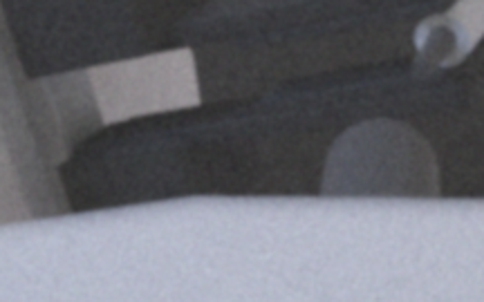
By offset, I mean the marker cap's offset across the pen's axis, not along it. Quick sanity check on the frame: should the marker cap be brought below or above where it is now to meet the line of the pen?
Above
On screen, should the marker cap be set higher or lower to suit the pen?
higher
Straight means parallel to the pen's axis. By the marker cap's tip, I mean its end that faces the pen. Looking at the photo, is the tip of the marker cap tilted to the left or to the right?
To the left.
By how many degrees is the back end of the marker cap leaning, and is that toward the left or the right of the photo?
17°, toward the right.
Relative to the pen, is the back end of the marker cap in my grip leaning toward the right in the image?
Yes
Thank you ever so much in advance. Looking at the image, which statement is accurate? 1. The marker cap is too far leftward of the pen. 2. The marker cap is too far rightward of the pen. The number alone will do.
2
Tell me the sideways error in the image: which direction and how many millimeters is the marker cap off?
Right, 1.3 mm
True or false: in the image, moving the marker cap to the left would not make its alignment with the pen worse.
True
